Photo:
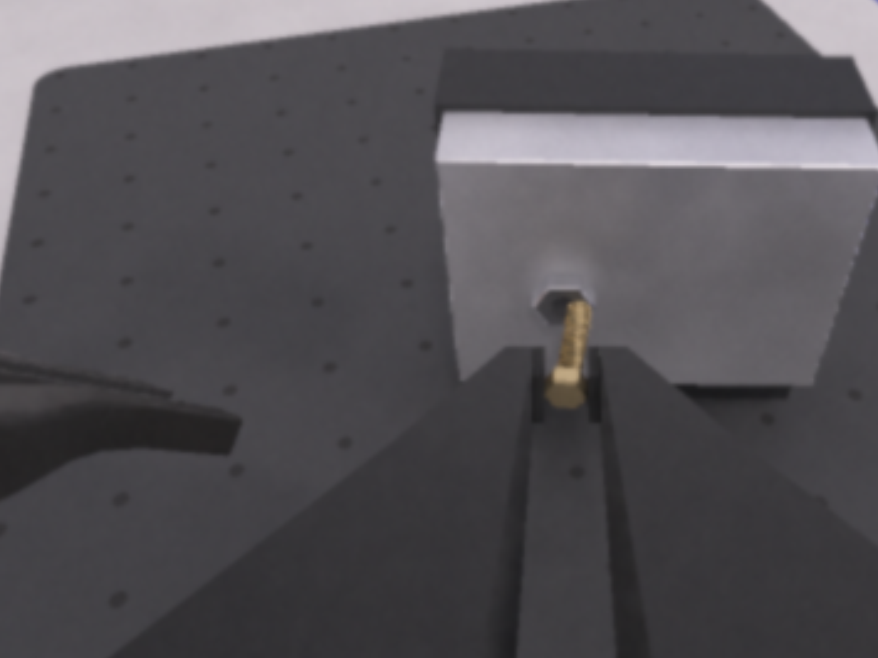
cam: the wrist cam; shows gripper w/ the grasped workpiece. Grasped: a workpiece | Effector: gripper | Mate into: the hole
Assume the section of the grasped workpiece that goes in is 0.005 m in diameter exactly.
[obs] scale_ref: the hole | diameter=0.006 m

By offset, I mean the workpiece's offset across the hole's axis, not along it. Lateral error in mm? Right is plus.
3.3 mm
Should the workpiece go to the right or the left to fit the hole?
It should go to the left.
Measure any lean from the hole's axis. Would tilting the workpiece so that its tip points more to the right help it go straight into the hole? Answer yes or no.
no
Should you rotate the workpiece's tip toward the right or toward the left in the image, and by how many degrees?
Toward the left, 8°
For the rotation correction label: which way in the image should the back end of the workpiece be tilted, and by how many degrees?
Right, 8°
